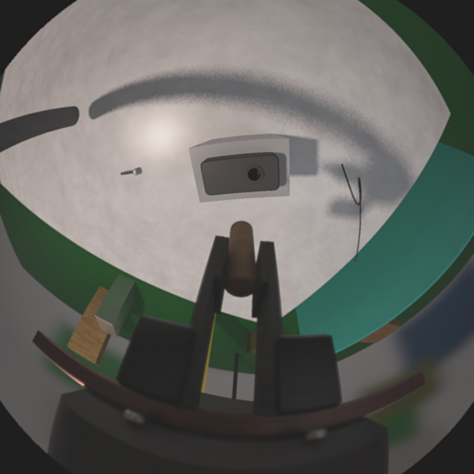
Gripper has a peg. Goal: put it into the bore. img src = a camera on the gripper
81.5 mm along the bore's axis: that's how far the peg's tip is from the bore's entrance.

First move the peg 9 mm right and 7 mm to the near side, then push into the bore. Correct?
Yes. It's already straight, so go ahead.
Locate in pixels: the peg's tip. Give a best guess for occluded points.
(241, 229)
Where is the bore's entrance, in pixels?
(254, 174)
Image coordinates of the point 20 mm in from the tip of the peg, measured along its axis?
(241, 254)
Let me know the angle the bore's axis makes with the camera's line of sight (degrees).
15°
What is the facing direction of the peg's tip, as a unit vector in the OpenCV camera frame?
[0.02, -0.58, 0.82]
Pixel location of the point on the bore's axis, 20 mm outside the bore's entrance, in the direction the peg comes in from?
(255, 180)
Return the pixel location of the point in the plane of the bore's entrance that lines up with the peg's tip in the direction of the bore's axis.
(244, 182)
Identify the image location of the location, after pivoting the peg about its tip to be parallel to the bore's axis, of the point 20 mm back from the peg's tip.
(239, 254)
